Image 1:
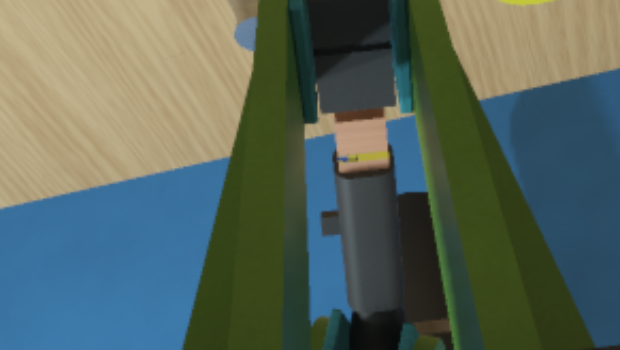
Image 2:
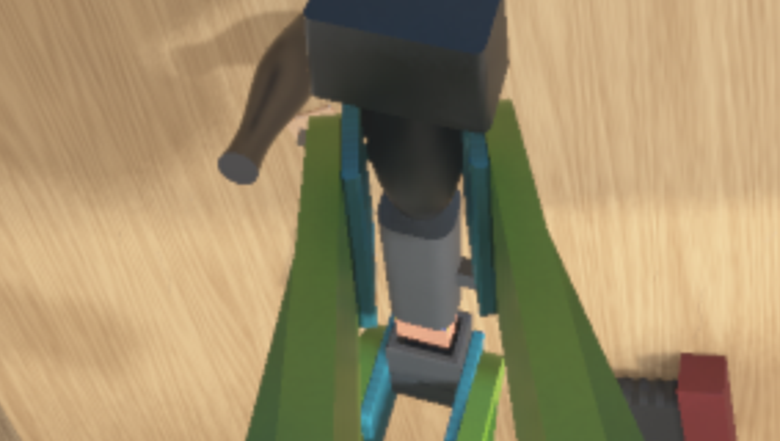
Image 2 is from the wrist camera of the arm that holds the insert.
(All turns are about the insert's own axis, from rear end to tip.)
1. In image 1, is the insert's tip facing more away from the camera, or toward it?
toward

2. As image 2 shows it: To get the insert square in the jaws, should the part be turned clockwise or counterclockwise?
counterclockwise

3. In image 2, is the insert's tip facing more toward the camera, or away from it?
away

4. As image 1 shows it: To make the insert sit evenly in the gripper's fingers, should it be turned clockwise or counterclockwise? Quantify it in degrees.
clockwise, 20°

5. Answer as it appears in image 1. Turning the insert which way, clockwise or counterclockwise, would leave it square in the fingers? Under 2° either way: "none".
clockwise
